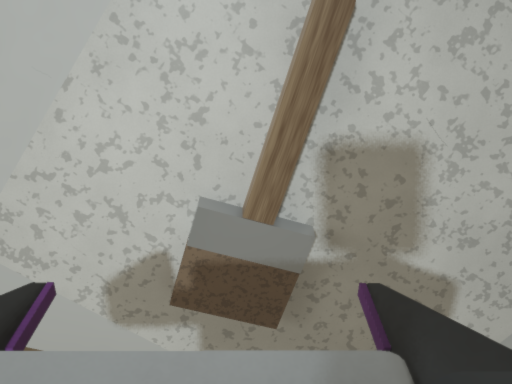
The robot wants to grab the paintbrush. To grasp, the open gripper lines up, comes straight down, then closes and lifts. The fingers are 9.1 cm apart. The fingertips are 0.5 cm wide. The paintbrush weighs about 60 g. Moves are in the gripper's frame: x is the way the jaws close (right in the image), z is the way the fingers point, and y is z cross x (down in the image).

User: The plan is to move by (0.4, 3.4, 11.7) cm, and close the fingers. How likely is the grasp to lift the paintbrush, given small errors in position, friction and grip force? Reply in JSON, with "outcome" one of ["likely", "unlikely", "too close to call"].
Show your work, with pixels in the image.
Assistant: Open fingertips: (151, 208) and (312, 209)
Their height above the table: 0.7 cm
Way in: clear.
The fingers overlap it by 0.6 cm from their tips.
Width at the pads: 4.5 cm
Once gripped, the pads press on it about 15° from head-on.
Weight: about 60 g
Center of mass: (257, 218), 1.4 cm horizontally from the middle of where it's gripped
The pads can hold that.
Answer: {"outcome": "likely"}

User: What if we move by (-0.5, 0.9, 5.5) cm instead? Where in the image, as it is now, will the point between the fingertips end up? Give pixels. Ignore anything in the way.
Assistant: (206, 224)

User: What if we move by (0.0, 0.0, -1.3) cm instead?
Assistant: (205, 316)
